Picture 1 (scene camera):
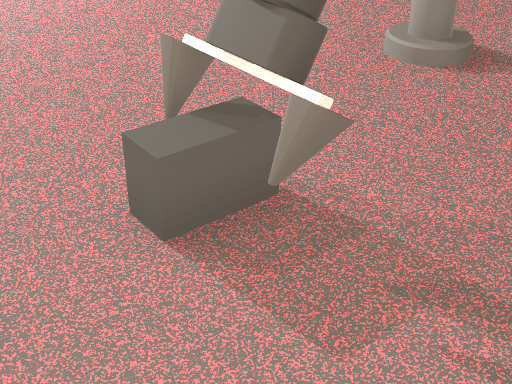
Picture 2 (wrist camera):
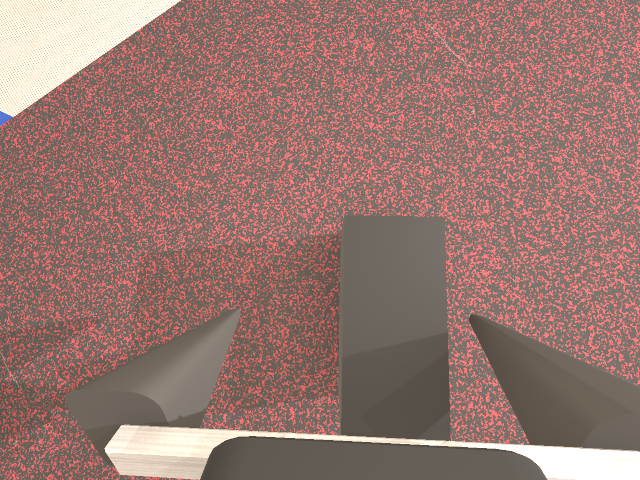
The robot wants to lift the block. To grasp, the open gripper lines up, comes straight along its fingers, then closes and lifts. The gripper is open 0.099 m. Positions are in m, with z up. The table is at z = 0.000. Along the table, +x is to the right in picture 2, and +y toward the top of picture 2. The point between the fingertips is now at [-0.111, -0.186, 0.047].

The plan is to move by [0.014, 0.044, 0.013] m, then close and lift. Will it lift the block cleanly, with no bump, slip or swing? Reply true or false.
false

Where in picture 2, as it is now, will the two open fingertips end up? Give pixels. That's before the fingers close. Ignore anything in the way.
[266, 209] and [517, 208]

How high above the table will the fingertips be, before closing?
0.059 m
